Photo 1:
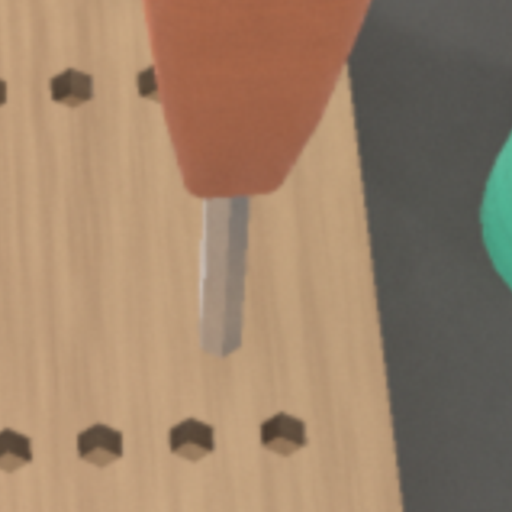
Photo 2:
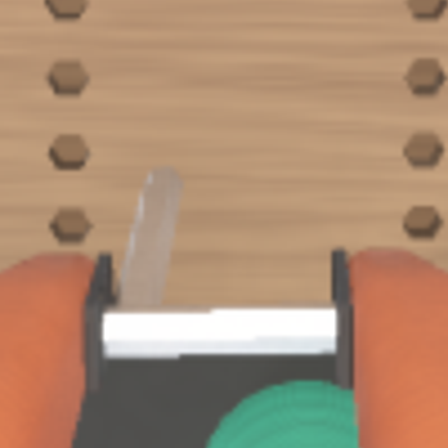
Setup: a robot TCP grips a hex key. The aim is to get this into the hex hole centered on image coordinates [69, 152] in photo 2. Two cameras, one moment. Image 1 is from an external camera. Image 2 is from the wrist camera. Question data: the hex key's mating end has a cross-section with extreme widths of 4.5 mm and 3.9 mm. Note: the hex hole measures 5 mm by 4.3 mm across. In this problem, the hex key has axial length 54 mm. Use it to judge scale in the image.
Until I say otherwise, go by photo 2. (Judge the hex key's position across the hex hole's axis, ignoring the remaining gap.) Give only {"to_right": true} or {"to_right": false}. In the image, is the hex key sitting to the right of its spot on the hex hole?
{"to_right": true}

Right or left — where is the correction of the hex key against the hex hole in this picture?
Left

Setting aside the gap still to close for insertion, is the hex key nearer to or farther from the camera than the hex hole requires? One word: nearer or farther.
farther

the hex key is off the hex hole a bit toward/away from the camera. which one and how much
away, 1.8 mm

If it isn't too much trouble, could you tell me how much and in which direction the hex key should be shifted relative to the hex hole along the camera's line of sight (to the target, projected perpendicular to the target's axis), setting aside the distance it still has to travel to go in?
1.8 mm toward the camera

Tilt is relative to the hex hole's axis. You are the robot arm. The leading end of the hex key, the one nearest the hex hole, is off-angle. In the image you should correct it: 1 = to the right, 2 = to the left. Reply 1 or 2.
2
